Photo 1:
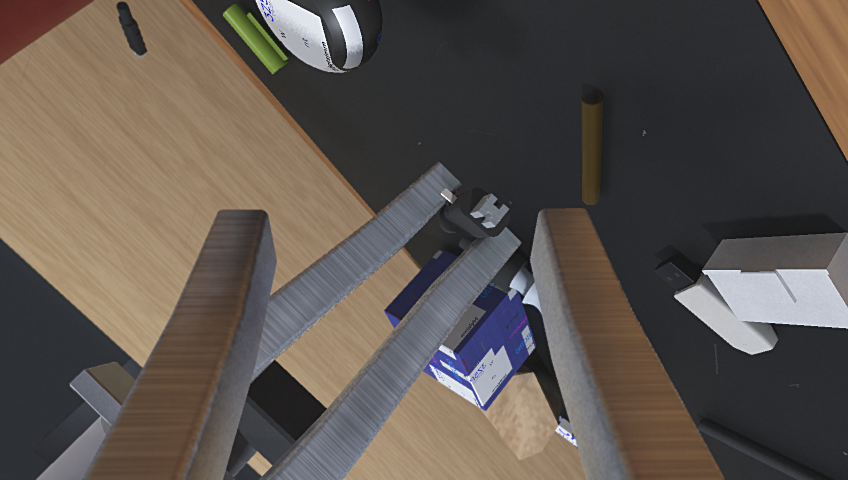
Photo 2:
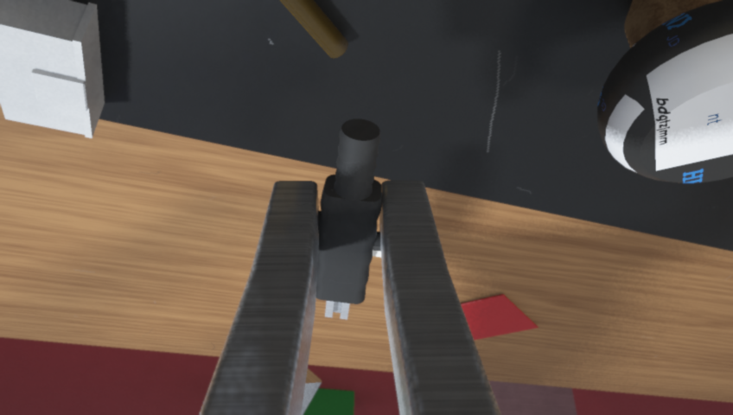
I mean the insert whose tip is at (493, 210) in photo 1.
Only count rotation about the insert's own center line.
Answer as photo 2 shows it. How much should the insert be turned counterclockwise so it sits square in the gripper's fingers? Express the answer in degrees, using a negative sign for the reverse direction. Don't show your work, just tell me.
+5
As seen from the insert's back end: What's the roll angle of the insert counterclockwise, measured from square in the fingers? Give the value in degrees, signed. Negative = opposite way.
-5
